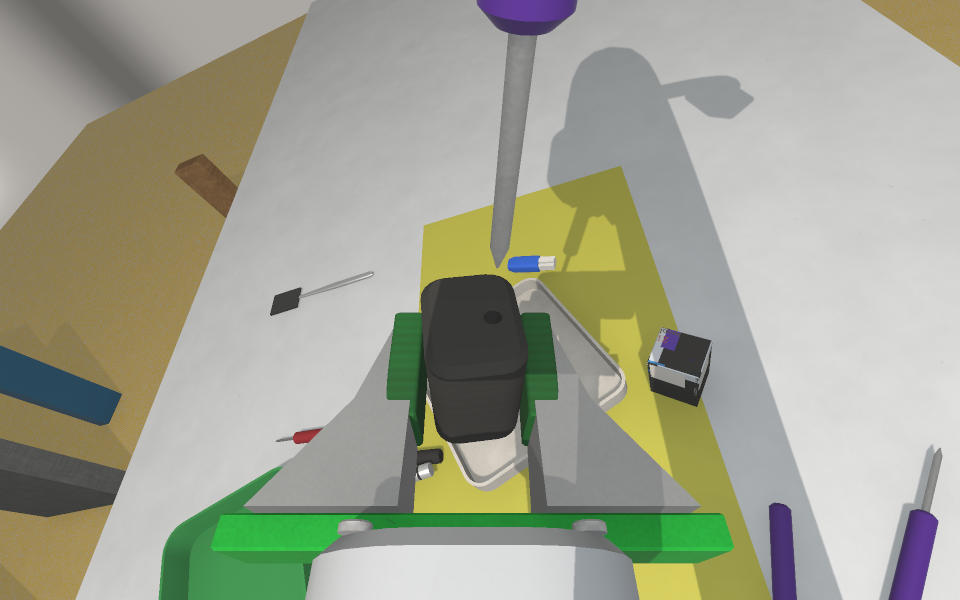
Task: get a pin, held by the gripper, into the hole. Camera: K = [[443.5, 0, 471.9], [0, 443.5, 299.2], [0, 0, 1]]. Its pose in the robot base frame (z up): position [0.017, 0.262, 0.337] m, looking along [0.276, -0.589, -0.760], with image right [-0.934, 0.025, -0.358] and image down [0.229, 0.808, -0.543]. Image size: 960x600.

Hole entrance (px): [492, 316]
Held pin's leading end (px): [497, 267]
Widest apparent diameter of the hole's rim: 18 px
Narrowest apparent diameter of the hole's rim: 14 px
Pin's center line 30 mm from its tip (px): [515, 105]
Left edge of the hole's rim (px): [483, 315]
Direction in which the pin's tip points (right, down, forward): [-0.03, 0.65, 0.76]
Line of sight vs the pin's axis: 45 degrees
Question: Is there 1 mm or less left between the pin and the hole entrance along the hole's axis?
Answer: No
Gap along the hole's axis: 15 mm
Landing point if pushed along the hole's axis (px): [494, 318]
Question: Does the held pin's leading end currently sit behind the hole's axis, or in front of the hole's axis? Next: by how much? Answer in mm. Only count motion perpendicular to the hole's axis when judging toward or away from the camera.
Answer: In front, 1 mm
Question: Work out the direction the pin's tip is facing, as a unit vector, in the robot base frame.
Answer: [0.39, 0.07, -0.92]
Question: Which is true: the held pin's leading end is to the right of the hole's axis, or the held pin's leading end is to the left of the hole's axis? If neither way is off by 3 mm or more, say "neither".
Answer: neither
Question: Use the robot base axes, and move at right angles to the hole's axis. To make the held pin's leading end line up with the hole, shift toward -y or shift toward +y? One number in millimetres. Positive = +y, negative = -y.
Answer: -1
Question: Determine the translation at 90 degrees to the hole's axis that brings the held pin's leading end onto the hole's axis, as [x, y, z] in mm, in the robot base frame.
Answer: [0.3, -0.7, 0.1]
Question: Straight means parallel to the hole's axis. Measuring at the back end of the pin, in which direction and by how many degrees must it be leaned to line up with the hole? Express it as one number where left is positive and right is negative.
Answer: +2°
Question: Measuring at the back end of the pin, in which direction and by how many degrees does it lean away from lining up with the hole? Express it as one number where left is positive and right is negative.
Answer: -2°
